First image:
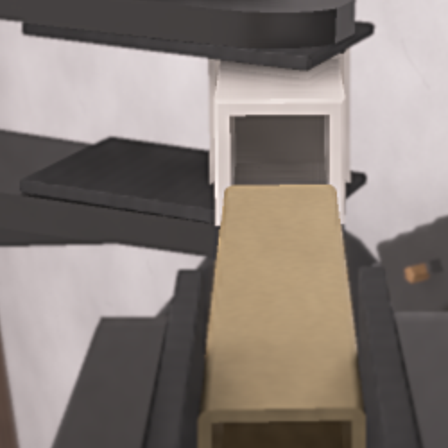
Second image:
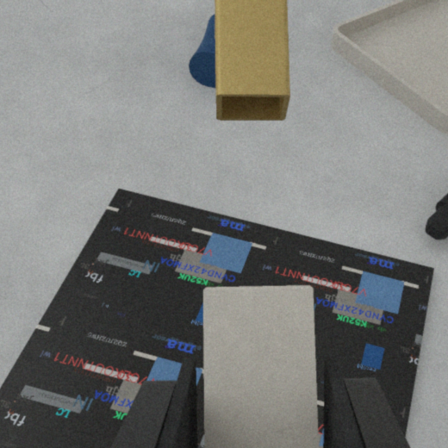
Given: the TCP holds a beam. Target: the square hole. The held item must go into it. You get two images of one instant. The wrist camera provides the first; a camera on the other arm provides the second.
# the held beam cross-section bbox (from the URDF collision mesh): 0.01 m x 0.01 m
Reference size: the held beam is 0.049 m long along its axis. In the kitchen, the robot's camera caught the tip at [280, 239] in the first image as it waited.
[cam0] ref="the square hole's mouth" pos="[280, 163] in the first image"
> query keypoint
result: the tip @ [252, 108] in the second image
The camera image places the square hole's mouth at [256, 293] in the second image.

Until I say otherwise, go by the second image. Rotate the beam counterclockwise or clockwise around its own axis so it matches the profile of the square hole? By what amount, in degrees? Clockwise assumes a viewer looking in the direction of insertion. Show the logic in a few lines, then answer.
Across its tip, its midline runs from [216, 107] to [287, 108]
Matched to the square hole, that would run from [216, 107] to [287, 108]
So it's rolled about 0°
So: 0°
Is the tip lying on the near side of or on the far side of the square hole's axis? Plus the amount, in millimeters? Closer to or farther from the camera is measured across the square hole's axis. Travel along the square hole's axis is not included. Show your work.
The second image: tip at [252, 108], square hole at [256, 293]
The first image: tip at [280, 239], square hole at [280, 163]
Let g be the gap along the axis, d the offset away from the second image's camera, and s the offset to the right in the second image
s ≈ 0.0 mm
In the second image it looks 25.8 mm out along the axis: 0.99 g - 0.13 d = 25.8
In the first image it looks 0.0 mm across the axis (right is positive): 1.0 d - 0.04 s = 0.0
Solving: g = 26.1 mm, d = 0.0 mm
So: 0.0 mm
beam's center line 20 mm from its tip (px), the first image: [281, 317]
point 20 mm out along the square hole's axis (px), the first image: [280, 219]
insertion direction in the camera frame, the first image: [-0.05, -0.19, 0.98]
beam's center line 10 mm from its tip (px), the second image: [250, 41]
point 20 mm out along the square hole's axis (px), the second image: [253, 149]
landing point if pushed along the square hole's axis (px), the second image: [256, 293]
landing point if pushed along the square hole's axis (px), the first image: [280, 163]
